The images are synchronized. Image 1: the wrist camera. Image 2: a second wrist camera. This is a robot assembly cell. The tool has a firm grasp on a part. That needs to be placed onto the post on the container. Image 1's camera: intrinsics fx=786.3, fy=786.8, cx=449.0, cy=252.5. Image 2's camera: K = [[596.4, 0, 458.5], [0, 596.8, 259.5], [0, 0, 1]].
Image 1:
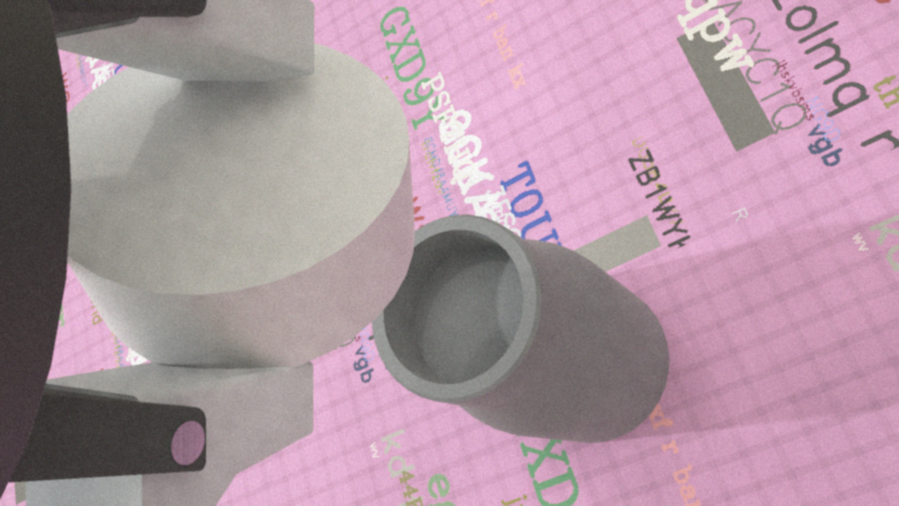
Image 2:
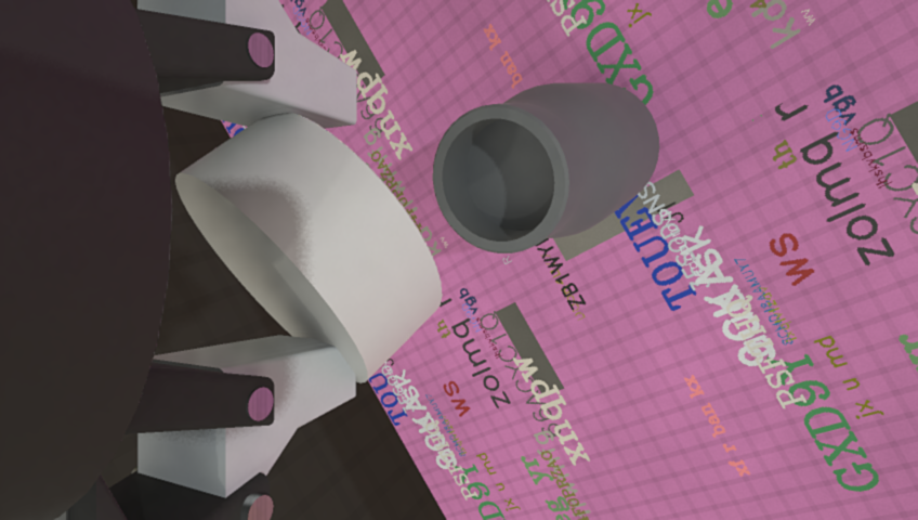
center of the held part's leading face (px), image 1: (255, 238)
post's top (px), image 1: (450, 305)
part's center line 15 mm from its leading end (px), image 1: (233, 166)
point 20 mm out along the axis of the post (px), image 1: (403, 286)
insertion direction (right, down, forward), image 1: [0.46, 0.24, 0.86]
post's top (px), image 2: (495, 181)
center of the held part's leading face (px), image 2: (348, 220)
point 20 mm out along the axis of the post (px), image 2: (462, 193)
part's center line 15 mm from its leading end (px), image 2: (287, 271)
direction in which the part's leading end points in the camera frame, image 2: [0.65, -0.63, 0.42]
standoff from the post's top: 64 mm
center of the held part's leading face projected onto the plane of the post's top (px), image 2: (493, 175)
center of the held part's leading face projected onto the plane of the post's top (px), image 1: (451, 313)
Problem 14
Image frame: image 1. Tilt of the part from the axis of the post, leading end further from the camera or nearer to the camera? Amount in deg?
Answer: further, 15°
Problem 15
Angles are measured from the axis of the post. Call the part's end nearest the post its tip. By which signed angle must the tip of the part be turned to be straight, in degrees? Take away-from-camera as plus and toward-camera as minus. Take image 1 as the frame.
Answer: -15°
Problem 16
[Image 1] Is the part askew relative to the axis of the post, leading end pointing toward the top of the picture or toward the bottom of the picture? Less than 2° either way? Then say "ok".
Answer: down
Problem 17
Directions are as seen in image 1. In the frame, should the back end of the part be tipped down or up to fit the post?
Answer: down
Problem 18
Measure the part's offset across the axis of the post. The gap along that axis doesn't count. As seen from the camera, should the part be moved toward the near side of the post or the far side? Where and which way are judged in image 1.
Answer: far
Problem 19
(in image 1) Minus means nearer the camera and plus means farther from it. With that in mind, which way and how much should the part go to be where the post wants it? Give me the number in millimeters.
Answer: +1 mm
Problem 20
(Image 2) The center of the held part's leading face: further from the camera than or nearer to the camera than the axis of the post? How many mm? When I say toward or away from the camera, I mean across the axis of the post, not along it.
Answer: 0 mm
